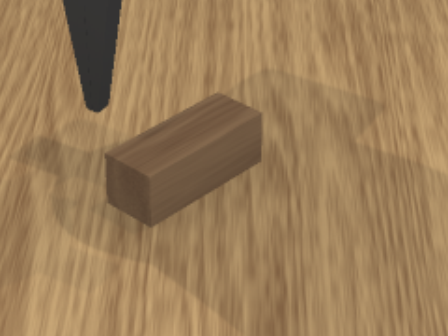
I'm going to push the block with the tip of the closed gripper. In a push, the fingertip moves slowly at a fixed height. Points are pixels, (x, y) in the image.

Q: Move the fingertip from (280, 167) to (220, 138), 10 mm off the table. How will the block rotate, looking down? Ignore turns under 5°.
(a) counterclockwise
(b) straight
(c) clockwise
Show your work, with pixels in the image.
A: In the image, it goes mostly left.
The center of mass is at (185, 157).
The push's line passes above the center of mass.
Pushing left, above the center of mass, turns it counterclockwise.
Answer: a
